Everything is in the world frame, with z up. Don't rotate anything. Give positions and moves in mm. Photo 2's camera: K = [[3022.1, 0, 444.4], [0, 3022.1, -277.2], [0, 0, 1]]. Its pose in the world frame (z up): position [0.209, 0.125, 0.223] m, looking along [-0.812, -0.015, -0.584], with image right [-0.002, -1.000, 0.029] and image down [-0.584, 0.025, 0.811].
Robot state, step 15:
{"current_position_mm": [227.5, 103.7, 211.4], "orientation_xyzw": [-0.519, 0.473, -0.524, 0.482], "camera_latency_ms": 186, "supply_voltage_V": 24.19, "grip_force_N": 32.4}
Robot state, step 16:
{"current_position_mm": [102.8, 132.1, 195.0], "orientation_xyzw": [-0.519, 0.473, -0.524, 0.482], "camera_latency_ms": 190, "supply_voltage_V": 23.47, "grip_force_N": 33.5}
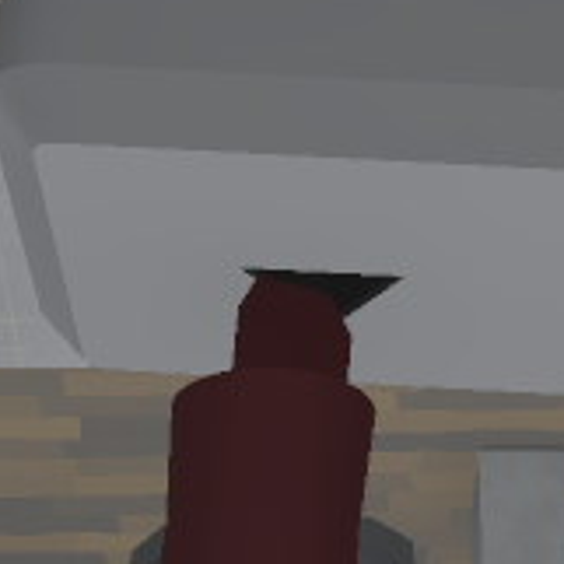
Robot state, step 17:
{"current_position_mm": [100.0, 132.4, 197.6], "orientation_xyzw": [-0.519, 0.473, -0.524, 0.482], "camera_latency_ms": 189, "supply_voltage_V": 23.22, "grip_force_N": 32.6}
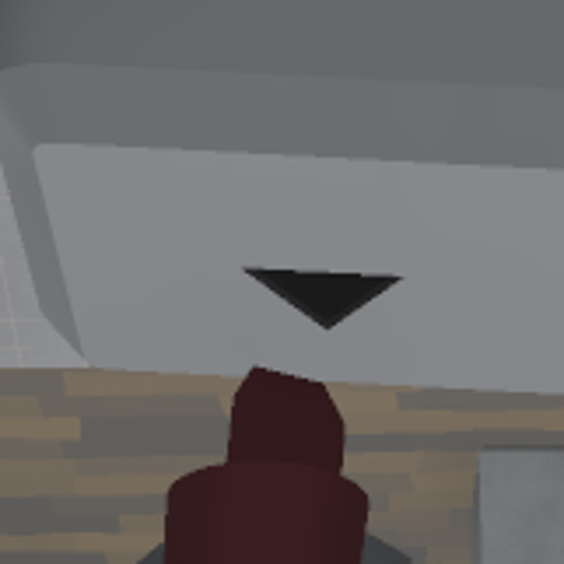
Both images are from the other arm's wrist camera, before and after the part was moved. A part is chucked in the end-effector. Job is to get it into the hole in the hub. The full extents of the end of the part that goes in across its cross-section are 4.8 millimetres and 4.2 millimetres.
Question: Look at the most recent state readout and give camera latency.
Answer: 189 ms

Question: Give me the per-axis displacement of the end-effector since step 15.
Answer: [-127.5, 28.7, -13.8]
